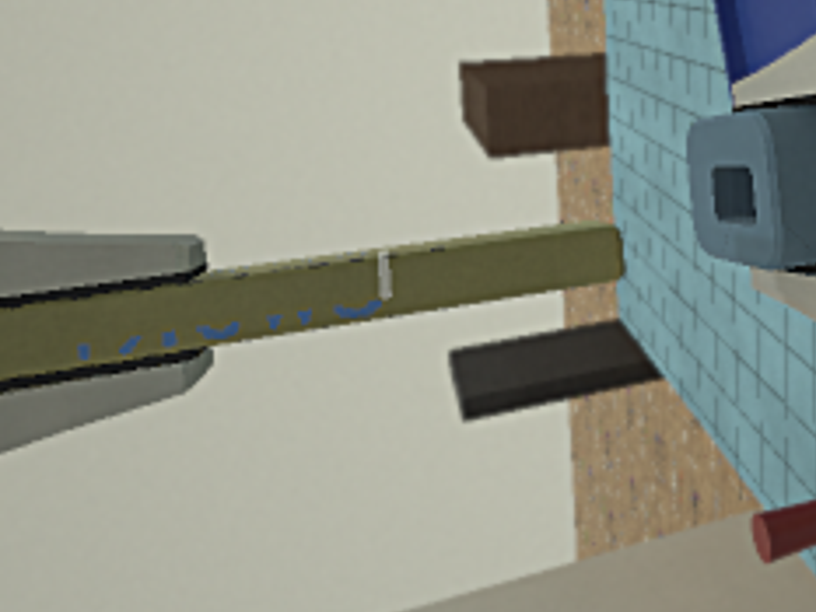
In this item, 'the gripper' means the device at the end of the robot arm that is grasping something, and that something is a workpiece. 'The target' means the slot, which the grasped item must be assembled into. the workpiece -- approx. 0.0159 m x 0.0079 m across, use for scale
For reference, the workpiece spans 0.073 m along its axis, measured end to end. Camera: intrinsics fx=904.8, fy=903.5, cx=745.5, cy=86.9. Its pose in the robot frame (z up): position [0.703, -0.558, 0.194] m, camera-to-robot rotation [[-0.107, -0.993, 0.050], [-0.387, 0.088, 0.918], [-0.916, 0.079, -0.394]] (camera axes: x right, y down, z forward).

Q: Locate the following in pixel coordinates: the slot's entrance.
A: [732, 195]
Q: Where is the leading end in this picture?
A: [611, 247]
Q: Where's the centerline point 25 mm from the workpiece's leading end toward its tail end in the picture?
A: [431, 274]
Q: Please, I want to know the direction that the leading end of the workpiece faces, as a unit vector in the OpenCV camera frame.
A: [0.92, -0.08, 0.38]
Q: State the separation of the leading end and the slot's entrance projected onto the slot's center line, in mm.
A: 20.3
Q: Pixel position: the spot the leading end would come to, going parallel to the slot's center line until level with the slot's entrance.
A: [739, 229]
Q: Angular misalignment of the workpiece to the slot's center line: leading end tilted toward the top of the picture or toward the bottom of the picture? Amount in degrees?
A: 0°
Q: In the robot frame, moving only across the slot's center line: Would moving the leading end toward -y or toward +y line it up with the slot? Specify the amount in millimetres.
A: 1.3 mm +y
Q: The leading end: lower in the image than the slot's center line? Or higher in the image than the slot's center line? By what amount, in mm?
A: 5.4 mm lower
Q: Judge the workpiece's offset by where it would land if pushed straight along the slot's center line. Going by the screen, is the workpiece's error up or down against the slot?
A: The error is down on the screen.
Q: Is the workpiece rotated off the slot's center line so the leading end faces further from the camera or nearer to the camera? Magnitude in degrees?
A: 1° nearer
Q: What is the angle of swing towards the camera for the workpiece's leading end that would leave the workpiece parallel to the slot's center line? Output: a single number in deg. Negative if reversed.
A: -1
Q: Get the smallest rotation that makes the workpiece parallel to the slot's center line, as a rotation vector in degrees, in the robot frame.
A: [1, 0, 0]
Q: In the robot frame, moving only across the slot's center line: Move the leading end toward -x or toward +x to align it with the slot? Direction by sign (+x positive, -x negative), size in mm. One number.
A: 5.3
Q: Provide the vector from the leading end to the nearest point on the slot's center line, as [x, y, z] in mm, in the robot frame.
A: [5.3, 1.3, 0.0]
